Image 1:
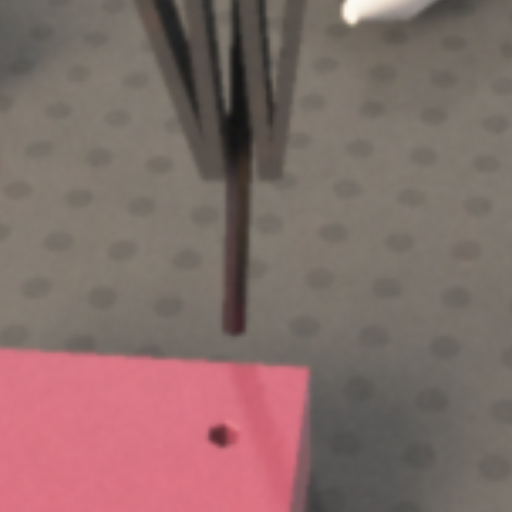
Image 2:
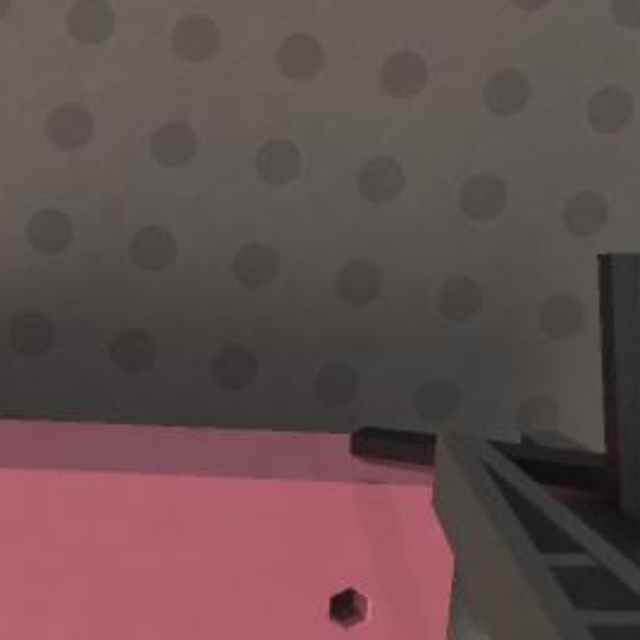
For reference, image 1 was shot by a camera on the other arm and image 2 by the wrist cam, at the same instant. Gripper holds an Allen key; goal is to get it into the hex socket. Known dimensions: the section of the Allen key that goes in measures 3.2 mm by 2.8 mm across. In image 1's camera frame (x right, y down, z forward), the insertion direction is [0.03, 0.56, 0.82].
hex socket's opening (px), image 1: x=223, y=434
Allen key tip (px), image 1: x=234, y=330
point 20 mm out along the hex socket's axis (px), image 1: x=211, y=306
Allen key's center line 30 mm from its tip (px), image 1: x=242, y=88
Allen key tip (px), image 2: x=364, y=444
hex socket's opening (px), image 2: x=349, y=608
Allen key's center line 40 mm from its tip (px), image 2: x=624, y=480
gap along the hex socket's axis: 1.7 mm
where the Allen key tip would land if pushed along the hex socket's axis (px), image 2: x=358, y=439
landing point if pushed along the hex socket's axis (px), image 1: x=234, y=340
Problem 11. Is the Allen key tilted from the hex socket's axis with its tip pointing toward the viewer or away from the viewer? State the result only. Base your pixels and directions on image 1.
toward
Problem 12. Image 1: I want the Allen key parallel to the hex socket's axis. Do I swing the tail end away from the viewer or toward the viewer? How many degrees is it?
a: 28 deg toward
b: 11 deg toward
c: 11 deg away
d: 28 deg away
b
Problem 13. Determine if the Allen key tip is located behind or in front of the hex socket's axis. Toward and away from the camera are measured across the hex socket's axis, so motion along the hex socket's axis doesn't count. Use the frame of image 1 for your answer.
behind
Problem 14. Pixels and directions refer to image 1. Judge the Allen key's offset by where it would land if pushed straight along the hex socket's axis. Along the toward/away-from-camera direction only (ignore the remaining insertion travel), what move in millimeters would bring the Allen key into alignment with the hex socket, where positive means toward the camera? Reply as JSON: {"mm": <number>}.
{"mm": 15.1}
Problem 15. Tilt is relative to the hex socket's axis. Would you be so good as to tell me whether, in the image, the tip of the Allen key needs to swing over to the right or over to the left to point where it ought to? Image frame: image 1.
It needs to swing 6° over to the right.
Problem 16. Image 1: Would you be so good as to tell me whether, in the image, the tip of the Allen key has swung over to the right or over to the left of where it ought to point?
It has swung 6° over to the left.
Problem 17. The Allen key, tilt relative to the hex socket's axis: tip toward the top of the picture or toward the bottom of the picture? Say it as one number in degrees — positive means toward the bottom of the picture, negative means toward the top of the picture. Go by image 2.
12
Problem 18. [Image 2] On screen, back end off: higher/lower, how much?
Higher, 12°
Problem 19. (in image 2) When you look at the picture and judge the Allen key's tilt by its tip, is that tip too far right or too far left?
The tip is too far left.
